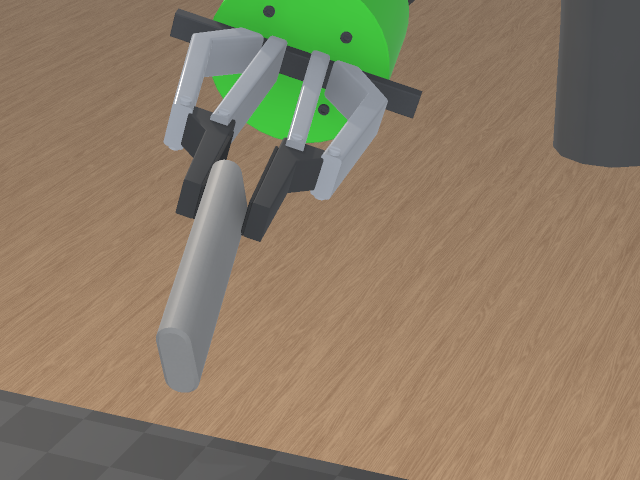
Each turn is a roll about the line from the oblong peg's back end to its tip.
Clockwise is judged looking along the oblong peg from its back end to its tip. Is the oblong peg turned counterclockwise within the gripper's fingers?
no
